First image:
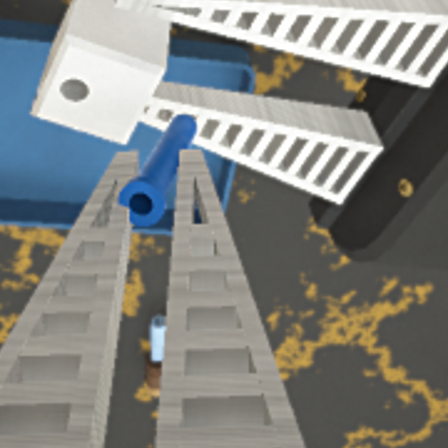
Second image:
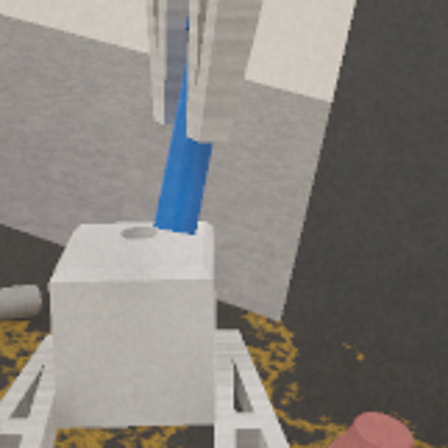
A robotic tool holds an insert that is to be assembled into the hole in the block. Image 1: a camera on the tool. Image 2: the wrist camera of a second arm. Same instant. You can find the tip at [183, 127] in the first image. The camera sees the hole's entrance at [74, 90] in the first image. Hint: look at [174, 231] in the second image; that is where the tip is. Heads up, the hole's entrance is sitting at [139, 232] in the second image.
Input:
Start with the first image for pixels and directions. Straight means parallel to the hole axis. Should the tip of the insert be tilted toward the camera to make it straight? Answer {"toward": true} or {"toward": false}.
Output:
{"toward": true}

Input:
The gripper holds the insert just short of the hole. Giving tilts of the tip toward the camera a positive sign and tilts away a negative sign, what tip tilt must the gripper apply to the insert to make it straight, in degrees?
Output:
+17°

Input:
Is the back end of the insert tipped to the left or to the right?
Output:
left
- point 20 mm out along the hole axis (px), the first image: [59, 152]
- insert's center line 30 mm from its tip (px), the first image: [146, 194]
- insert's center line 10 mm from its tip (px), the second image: [186, 167]
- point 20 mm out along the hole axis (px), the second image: [135, 129]
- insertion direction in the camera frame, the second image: [0.02, 0.99, 0.17]
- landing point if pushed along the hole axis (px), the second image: [176, 289]
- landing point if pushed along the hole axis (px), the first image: [185, 99]
